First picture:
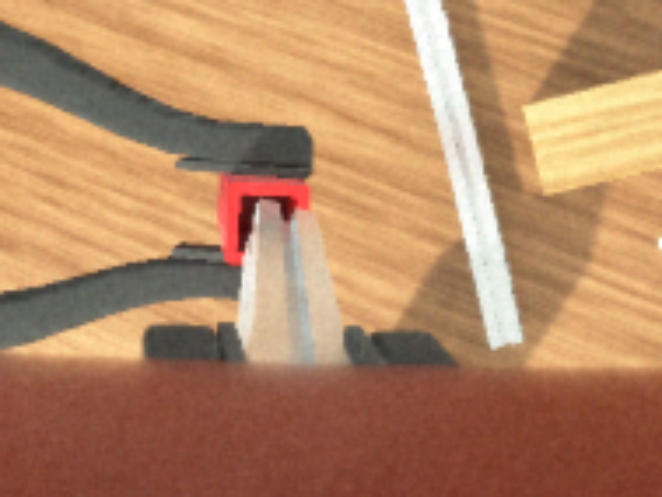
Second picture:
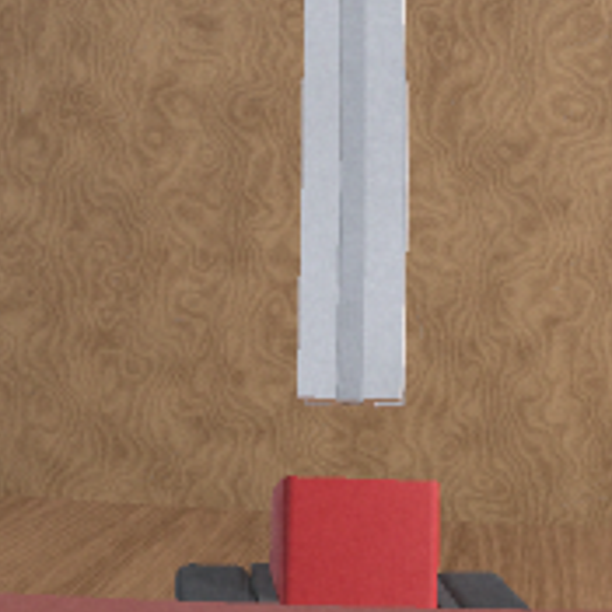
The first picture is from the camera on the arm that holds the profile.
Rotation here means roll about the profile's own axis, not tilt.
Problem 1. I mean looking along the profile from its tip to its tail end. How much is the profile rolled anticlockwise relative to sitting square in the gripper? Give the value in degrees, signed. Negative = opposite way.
12

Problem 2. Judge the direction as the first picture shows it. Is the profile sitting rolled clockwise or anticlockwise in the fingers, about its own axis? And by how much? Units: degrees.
Clockwise, 12°

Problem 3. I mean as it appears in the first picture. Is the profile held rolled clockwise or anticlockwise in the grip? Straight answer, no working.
Clockwise

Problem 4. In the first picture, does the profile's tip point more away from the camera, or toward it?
Away

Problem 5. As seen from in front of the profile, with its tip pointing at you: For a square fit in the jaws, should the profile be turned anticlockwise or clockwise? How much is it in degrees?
Clockwise, 12°
